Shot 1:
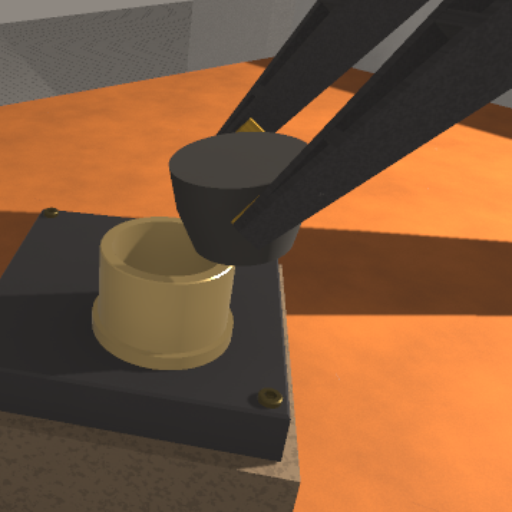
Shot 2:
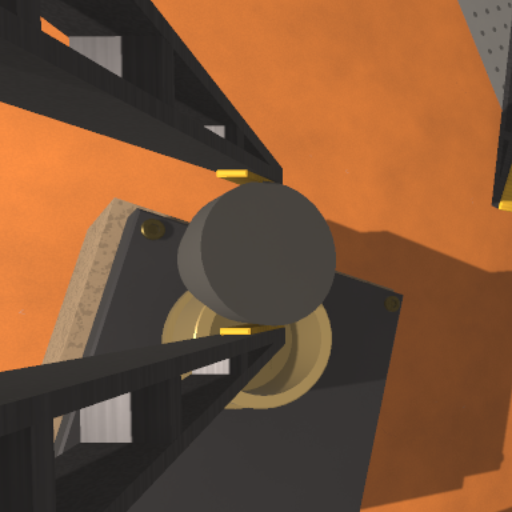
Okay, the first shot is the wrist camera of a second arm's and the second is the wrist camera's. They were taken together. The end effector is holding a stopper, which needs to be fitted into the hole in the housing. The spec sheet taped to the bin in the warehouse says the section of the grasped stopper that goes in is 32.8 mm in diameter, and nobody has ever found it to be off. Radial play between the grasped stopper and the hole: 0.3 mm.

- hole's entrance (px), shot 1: (167, 246)
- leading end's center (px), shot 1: (242, 240)
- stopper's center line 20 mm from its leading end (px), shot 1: (239, 171)
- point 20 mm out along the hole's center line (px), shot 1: (172, 186)
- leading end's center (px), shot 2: (227, 262)
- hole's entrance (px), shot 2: (268, 339)
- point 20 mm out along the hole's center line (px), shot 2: (295, 339)
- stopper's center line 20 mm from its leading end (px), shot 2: (266, 255)
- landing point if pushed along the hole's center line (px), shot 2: (212, 267)
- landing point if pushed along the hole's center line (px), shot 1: (235, 283)
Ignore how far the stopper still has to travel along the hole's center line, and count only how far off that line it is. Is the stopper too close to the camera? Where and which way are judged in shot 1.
Yes.
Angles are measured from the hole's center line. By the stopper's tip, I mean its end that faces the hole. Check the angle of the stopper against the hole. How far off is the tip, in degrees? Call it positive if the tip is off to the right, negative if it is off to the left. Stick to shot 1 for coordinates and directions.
+9°
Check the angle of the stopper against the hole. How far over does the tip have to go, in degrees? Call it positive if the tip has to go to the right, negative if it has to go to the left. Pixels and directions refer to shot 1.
-9°
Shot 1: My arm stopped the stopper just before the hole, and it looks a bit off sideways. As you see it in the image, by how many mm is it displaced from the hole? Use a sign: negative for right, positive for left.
-20 mm
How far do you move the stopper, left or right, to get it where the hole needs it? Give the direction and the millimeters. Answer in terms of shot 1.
20 mm left
